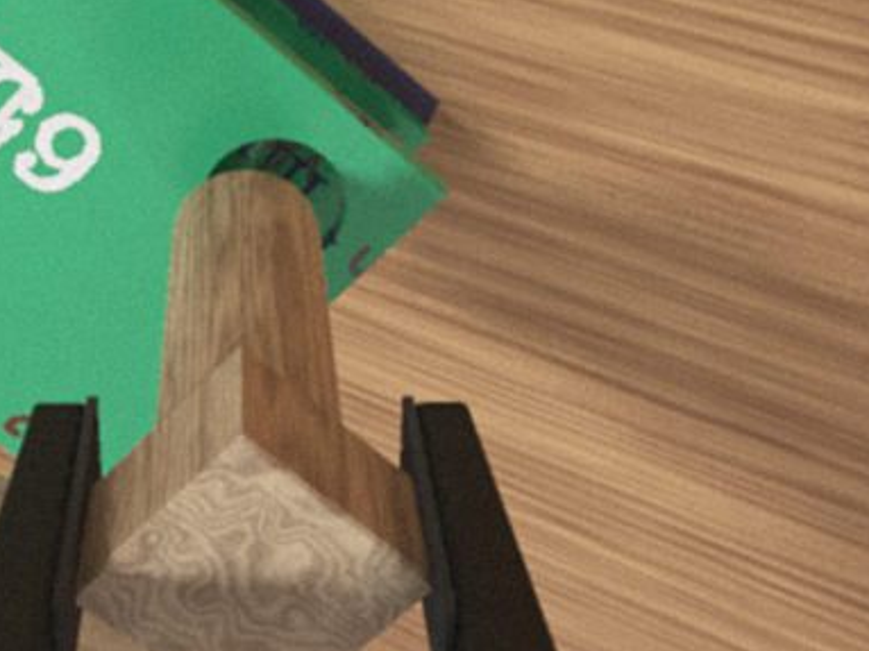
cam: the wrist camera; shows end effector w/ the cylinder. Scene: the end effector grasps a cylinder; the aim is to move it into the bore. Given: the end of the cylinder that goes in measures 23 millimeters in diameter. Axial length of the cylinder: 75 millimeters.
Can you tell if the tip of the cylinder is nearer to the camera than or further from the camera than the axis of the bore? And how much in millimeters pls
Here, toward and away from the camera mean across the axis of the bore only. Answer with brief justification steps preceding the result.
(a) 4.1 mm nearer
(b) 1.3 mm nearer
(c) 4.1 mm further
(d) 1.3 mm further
Tip at x=245, y=236, bore at x=273, y=204
Gap along the axis ≈ 12.8 mm
Pushed straight in, it lands at x=245, y=198
Its miss has a component of 7.1 px nearer to the camera
Scale that way ≈ 5.39 px/mm
Offset = 7.1 / 5.39 = 1.3 mm
Answer: b
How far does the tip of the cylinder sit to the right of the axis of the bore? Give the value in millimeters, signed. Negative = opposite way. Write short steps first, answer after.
Tip at x=245, y=236, bore at x=273, y=204
Gap along the axis ≈ 12.8 mm
Pushed straight in, it lands at x=245, y=198
Its miss has a component of 28.3 px to the left
Scale that way ≈ 6.03 px/mm
Offset = 28.3 / 6.03 = 4.7 mm
Answer: -4.7
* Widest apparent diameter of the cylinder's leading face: 146 px
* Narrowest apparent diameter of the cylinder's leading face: 129 px
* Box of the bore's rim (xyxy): [201, 138, 346, 268]
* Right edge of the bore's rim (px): x=346, y=202
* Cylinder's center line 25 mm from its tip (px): x=247, y=324
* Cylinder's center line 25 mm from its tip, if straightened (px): x=247, y=324
